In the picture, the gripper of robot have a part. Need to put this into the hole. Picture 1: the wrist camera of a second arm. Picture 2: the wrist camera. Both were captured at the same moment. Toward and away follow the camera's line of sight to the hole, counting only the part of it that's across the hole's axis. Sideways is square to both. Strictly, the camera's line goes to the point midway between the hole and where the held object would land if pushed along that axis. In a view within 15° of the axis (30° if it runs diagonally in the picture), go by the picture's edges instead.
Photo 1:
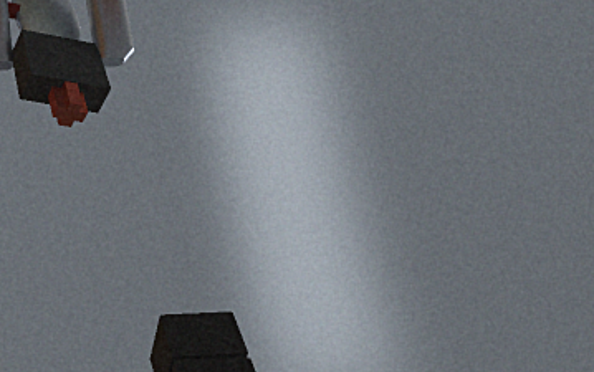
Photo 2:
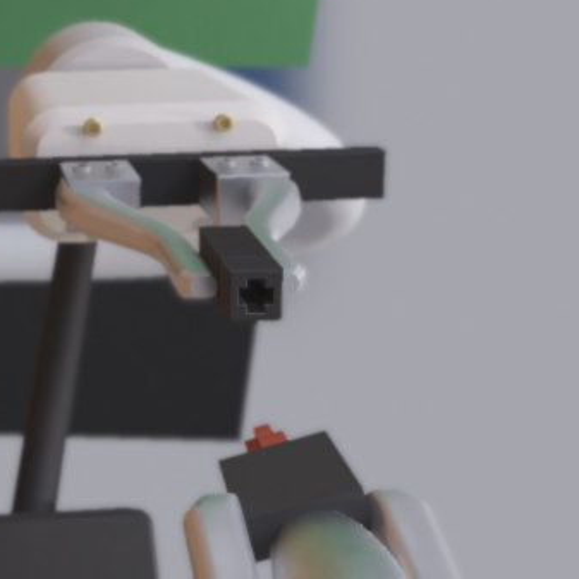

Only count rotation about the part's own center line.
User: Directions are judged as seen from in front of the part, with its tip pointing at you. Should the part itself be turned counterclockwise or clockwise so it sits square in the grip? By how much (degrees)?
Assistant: 15.8 deg counterclockwise
